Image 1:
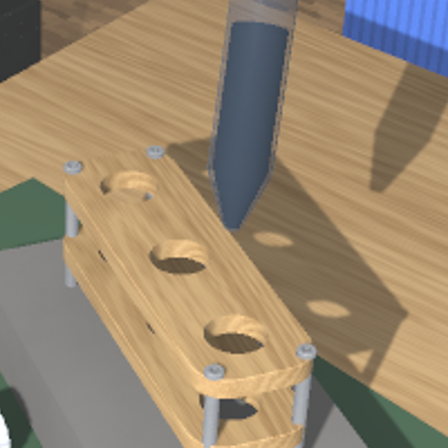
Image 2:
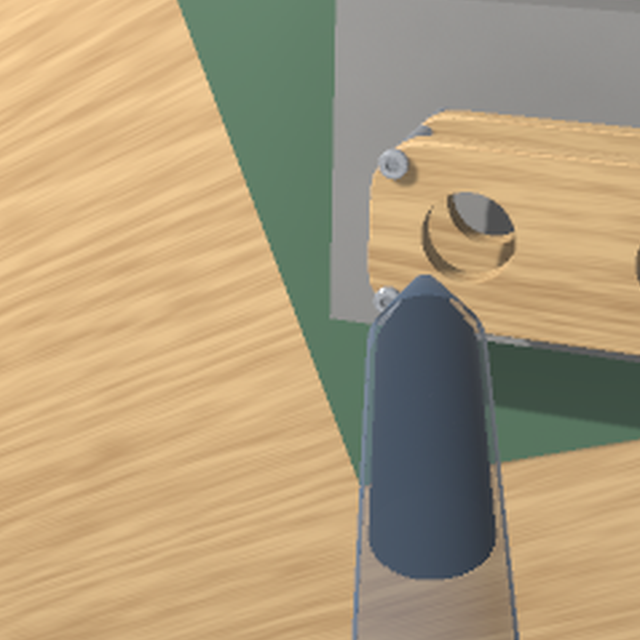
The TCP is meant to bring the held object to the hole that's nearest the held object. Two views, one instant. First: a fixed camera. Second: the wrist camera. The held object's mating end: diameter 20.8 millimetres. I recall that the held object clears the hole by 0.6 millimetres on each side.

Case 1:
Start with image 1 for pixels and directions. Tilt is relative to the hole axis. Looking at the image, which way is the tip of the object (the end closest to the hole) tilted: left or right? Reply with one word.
left
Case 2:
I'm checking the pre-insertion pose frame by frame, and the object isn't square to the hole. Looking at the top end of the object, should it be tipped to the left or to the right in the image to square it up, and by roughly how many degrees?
To the left, about 4°
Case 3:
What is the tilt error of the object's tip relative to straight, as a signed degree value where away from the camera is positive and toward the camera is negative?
-18°
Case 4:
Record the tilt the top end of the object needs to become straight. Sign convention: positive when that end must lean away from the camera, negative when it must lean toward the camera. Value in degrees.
-18°
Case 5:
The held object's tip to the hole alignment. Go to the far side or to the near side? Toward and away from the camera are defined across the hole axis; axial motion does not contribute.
Far side
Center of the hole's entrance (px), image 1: (235, 334)
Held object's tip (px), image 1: (231, 229)
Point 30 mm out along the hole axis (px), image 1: (241, 259)
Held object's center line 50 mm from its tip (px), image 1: (253, 71)
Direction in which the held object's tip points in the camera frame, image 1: [-0.11, 0.90, 0.42]
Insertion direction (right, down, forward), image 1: [-0.02, 0.73, 0.68]
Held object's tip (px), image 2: (425, 285)
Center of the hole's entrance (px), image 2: (468, 238)
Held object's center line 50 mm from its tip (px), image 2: (430, 469)
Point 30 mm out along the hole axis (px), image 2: (439, 285)
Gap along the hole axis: 42.6 mm
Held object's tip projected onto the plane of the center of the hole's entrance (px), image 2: (468, 219)
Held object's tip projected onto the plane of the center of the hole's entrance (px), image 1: (223, 337)
